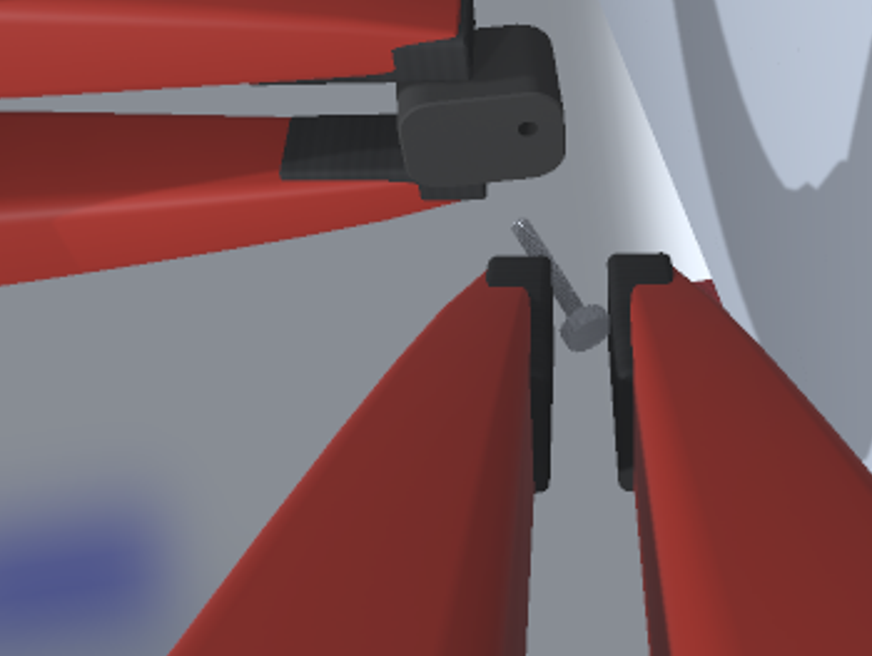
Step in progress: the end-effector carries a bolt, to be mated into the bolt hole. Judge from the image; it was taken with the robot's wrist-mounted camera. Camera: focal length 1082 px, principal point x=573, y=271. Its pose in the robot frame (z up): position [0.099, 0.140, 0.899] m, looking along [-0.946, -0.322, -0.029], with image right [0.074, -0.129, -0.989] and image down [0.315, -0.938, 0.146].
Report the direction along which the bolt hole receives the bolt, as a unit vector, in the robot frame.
[-0.82, 0.57, -0.01]
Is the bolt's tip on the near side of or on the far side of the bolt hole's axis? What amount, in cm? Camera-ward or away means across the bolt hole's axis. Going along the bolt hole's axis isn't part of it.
Near side, 0.76 cm
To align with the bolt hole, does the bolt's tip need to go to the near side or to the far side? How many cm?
Far side, 0.76 cm
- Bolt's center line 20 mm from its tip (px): x=583, y=322
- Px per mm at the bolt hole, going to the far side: 4.2
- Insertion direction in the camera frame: [-0.13, -0.79, 0.60]
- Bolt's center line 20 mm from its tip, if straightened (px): x=533, y=335
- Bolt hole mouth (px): x=528, y=129
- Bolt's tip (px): x=519, y=224
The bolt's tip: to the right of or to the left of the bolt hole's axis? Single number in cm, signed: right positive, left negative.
-0.33
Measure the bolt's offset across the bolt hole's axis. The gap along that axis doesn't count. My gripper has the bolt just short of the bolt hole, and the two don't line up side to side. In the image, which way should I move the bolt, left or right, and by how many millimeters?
Right, 3.3 mm
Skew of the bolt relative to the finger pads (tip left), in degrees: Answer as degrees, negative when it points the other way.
+27
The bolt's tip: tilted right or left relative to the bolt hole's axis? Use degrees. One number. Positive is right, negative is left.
-21
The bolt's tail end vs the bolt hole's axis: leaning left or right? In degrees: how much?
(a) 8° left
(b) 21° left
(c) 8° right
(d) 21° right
d
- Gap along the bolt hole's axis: 2.68 cm
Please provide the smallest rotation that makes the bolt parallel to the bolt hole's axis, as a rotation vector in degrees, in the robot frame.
[-12, -17, 2]
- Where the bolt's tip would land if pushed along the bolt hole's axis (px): x=503, y=99
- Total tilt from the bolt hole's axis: 21°
